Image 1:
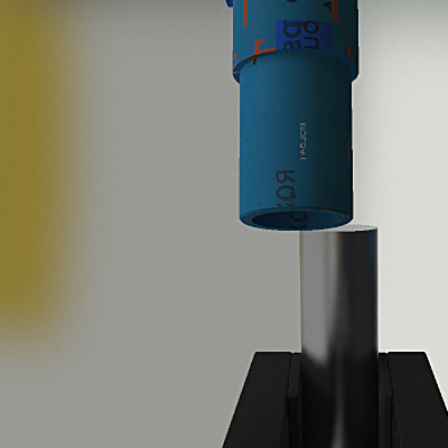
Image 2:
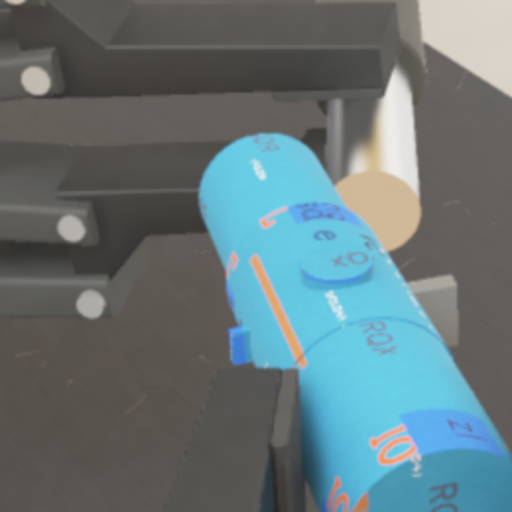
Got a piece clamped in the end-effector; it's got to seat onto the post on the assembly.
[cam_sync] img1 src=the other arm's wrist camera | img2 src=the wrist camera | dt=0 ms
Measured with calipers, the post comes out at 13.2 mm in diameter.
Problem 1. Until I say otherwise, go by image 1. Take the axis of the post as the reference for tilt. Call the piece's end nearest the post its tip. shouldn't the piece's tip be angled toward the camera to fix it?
no
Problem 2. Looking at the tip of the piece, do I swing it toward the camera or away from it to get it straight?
Away
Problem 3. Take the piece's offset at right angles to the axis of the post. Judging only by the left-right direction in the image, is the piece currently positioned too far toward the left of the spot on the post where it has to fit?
Yes
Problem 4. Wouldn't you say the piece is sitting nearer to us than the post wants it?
Yes
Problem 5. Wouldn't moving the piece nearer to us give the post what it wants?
No
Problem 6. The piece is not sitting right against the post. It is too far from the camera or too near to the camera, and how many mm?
Too near to the camera, by 14 mm.
